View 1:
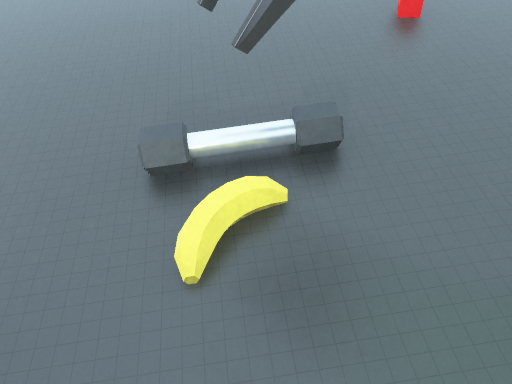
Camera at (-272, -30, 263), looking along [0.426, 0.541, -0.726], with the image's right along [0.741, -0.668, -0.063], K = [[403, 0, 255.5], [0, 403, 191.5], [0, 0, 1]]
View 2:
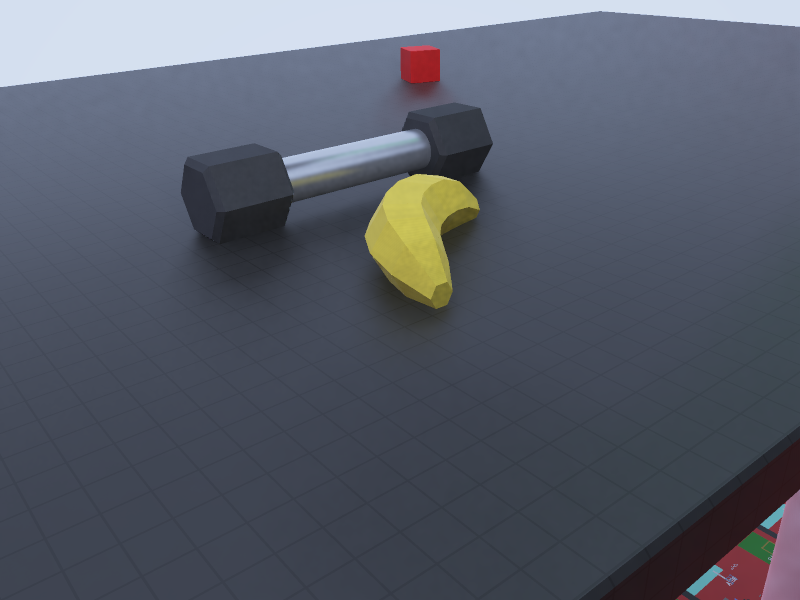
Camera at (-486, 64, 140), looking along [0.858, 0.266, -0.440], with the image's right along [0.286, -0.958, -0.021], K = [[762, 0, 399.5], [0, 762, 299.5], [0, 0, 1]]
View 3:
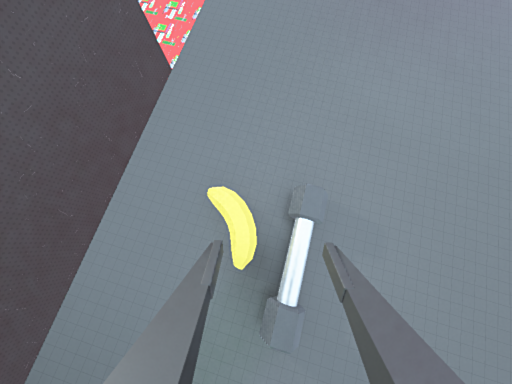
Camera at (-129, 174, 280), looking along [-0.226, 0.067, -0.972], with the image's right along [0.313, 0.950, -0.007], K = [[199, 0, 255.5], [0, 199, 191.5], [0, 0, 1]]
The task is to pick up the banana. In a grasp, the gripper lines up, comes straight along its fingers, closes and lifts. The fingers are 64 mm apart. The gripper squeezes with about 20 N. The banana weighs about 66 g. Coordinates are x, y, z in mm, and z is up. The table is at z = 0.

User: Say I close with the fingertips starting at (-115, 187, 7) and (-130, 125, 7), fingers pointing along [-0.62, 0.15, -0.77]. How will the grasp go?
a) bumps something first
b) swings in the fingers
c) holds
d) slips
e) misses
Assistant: c
